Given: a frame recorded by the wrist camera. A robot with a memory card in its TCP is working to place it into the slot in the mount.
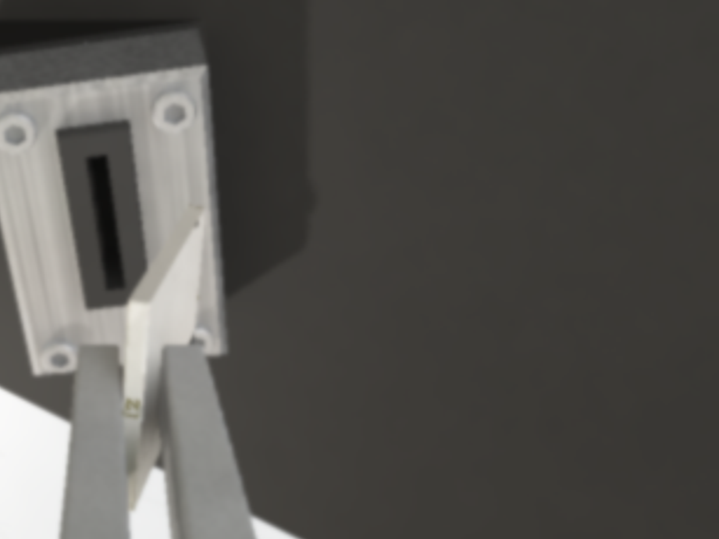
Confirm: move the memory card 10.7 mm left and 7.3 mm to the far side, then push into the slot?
Not yet. Swing the memory card's back end 15° right and 16° to the far side, pivoting on its leading end. Roll it 8° counterclockwise, as seen from its back end. Then make that move, and slide it straight in.
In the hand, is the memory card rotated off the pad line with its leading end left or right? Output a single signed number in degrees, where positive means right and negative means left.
17
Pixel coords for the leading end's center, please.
[189, 294]
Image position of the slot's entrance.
[106, 225]
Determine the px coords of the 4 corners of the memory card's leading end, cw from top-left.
[189, 204], [206, 206], [190, 378], [174, 375]
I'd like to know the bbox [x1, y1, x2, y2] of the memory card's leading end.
[174, 204, 206, 378]
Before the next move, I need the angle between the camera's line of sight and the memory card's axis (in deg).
24°
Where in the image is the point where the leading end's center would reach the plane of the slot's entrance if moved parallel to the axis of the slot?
[171, 178]
